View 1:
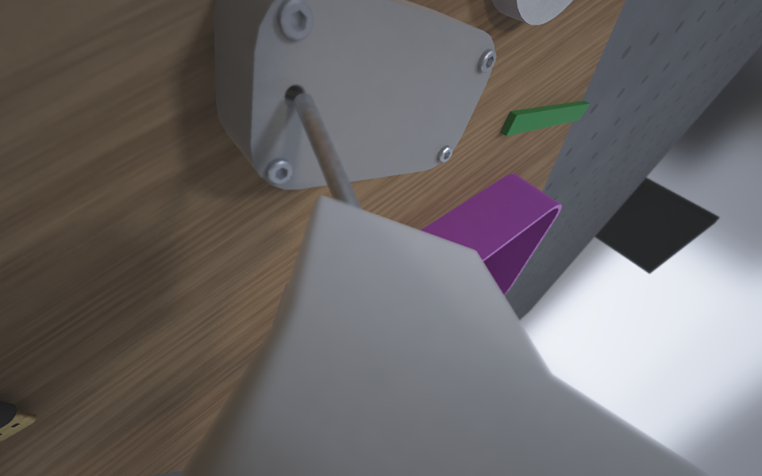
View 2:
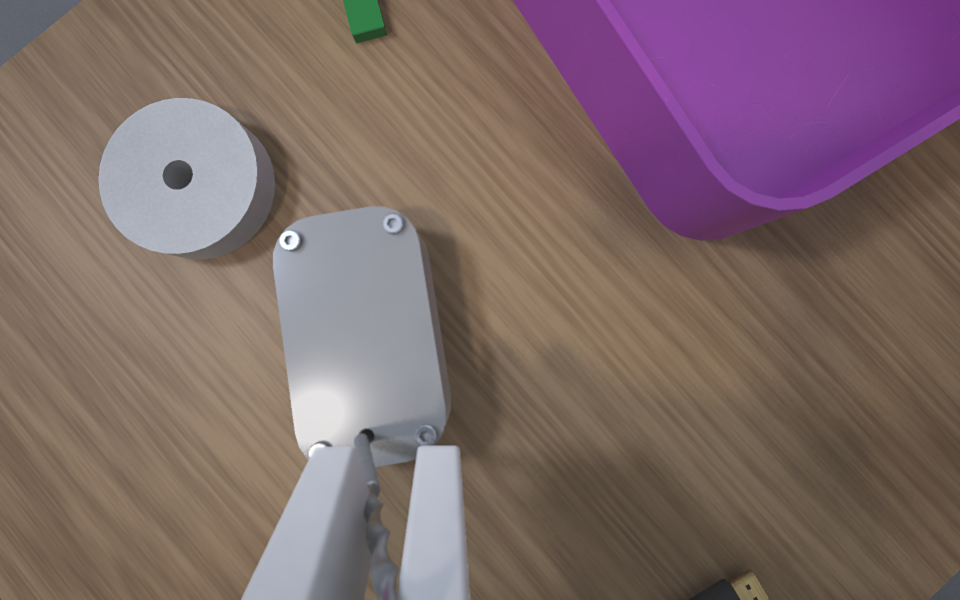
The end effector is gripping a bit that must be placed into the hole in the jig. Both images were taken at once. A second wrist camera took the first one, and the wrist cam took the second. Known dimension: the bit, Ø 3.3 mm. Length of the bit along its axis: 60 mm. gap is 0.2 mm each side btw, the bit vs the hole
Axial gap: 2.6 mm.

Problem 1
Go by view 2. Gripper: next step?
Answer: Swing the bit's rear end 20.1° left and 3.1° up in the image, pivoting on its leading end. Move the bit 0.6 mm right. Then push it straight in.
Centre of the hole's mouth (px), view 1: (295, 96)
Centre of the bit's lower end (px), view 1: (302, 99)
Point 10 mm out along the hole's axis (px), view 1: (325, 123)
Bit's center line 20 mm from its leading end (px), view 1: (345, 199)
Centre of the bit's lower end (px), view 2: (361, 440)
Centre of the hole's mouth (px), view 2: (366, 436)
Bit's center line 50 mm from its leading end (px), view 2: (386, 579)
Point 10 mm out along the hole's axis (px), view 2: (353, 449)
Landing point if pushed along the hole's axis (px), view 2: (364, 437)
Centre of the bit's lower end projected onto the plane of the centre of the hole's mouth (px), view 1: (295, 93)
